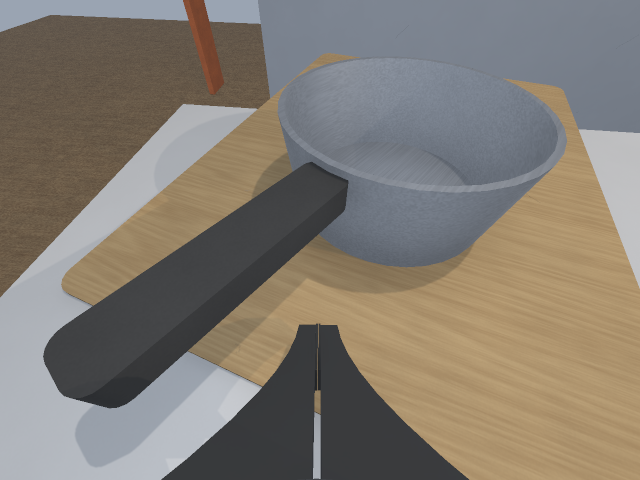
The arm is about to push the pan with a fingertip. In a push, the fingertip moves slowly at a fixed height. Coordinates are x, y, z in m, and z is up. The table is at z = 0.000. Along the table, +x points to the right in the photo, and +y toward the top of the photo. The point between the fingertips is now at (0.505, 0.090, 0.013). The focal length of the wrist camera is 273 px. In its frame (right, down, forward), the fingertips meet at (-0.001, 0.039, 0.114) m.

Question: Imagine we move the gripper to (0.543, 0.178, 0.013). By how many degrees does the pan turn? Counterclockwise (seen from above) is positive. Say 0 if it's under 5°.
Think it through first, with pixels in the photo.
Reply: The push goes from (318, 332) to (380, 193).
In the photo, it goes mostly up.
The center of mass is at (391, 169). Projected to the push's height, it's at (388, 182).
The push's line passes through the center of mass.
Pushing up, through the center of mass, slides it with almost no turn.
Answer: 0

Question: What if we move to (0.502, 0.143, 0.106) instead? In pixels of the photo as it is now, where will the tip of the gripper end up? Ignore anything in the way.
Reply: (308, 17)

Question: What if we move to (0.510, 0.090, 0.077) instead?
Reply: (342, 232)

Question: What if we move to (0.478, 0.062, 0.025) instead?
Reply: (233, 405)

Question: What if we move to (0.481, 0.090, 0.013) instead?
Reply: (262, 332)
